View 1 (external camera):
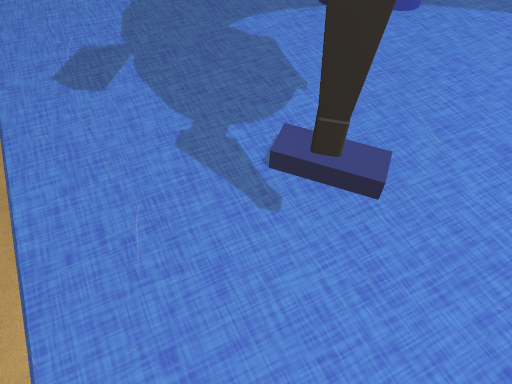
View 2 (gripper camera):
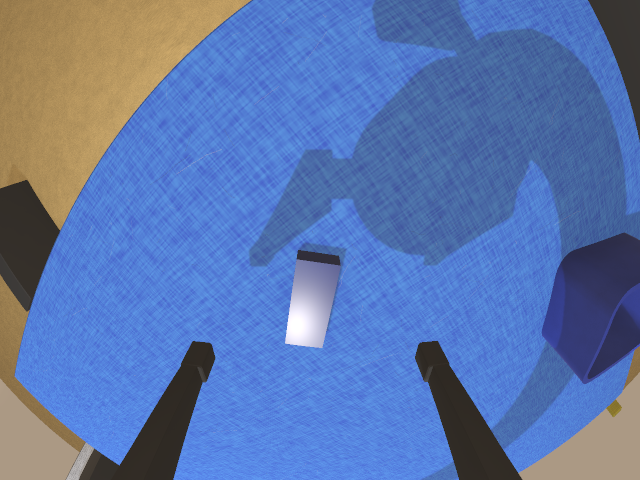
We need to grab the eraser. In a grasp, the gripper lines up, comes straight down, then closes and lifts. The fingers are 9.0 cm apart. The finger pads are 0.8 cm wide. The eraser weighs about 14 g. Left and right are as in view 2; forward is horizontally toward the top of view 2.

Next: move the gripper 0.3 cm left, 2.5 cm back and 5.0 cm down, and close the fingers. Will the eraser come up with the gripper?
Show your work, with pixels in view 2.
Open fingertips: [239, 326] and [381, 327]
Their height above the table: 0.7 cm
Way in: clear.
The fingers overlap it by 0.5 cm from their tips.
Width at the pads: 2.3 cm
Once gripped, the pads press on it about 5° from head-on.
Weight: about 14 g
Center of mass: [310, 302], 2.0 cm horizontally from the middle of where it's gripped
The pads can hold that.
Answer: Yes.

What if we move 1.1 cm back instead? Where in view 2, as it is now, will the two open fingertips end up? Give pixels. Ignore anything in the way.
[219, 368] and [411, 368]

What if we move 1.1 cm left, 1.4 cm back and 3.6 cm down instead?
[218, 325] and [375, 327]

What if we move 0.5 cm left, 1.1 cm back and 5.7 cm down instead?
[236, 302] and [380, 302]

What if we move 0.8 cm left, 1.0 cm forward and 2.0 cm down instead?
[207, 307] and [392, 308]

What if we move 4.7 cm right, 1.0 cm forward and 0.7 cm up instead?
[320, 348] and [514, 330]

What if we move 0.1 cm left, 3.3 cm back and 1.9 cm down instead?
[233, 370] and [393, 370]

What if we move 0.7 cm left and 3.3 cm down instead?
[219, 309] and [386, 310]
